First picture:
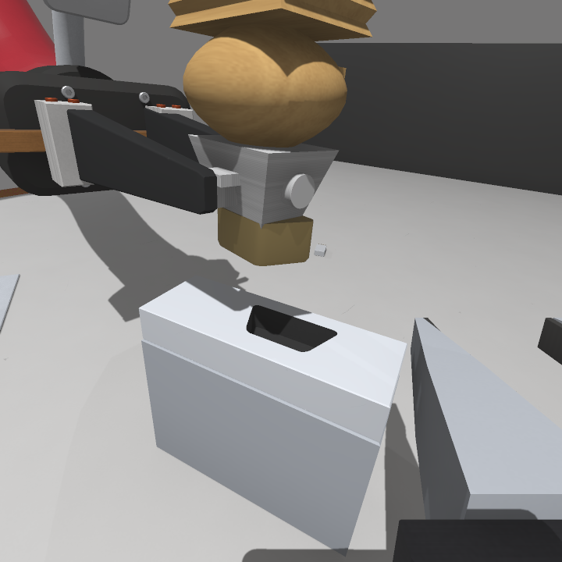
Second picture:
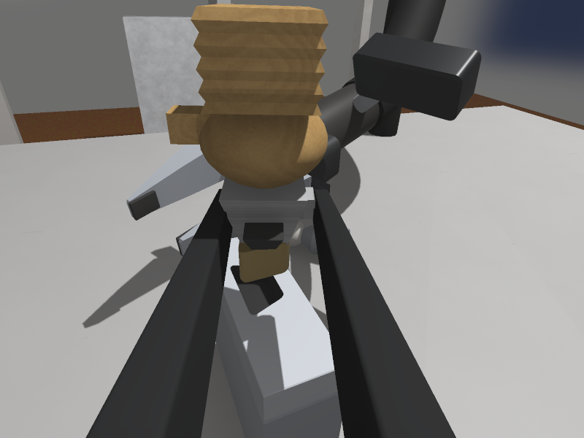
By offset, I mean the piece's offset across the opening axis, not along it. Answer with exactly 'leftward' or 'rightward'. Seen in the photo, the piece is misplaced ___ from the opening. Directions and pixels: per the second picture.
rightward
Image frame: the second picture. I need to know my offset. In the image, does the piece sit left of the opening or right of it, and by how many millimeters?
Right of it, 3.5 mm
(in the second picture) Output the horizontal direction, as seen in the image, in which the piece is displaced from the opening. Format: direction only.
right
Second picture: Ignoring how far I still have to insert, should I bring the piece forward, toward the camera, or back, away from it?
I should bring it back.
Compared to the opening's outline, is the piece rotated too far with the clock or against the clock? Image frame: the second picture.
with
